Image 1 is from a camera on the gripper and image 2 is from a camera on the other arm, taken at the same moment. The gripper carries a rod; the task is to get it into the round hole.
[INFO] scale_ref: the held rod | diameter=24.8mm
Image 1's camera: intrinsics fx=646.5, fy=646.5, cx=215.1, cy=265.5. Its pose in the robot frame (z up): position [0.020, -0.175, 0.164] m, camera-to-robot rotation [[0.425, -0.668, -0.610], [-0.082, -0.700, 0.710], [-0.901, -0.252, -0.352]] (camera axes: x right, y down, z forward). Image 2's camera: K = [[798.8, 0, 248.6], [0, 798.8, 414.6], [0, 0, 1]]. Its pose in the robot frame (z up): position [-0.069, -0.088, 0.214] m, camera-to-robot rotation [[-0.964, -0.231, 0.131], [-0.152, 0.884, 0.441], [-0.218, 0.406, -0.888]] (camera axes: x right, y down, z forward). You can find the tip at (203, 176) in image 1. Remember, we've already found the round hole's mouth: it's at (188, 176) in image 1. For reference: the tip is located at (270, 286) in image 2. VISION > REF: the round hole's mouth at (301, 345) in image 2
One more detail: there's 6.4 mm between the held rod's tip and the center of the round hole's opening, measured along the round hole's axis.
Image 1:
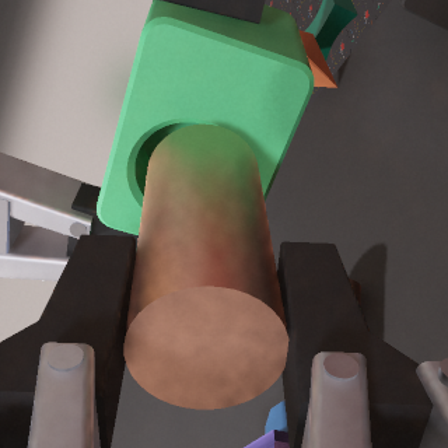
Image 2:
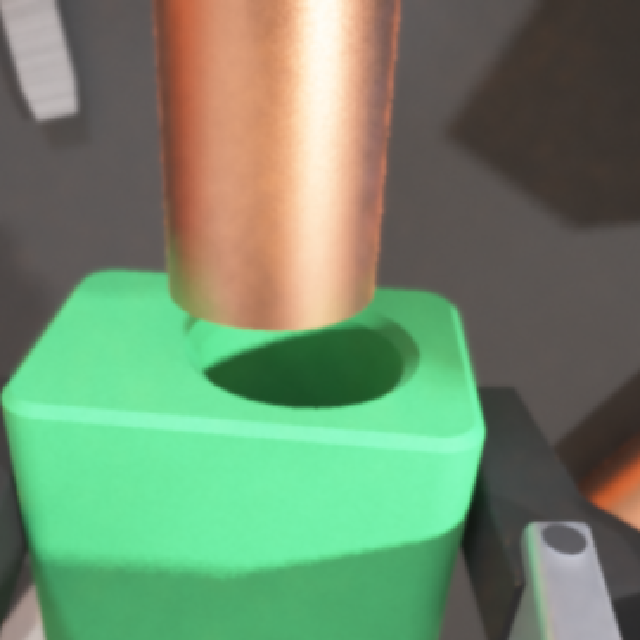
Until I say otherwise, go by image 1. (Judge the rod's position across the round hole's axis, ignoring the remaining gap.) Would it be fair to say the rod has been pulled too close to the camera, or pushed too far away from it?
pulled
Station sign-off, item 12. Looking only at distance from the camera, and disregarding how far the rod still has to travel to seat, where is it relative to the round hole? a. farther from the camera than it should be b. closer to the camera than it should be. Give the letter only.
b
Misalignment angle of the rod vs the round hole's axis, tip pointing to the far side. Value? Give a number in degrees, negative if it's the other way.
+1
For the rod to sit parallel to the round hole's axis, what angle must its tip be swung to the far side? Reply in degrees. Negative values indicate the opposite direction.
-1
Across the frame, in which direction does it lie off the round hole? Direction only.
right
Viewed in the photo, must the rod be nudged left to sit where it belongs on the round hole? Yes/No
Yes
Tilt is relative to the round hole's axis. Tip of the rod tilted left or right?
Left
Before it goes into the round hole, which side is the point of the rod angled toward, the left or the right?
It's angled toward the left.
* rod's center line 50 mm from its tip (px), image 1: (206, 321)
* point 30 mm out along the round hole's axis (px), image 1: (181, 248)
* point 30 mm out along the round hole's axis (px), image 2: (318, 86)
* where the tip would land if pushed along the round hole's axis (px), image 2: (268, 333)
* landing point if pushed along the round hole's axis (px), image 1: (203, 163)
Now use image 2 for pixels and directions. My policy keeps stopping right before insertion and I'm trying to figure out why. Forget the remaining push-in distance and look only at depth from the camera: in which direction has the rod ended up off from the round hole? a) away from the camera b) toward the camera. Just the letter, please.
a
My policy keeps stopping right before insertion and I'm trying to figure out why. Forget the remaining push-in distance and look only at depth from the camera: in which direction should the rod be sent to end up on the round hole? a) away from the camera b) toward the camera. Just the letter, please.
b
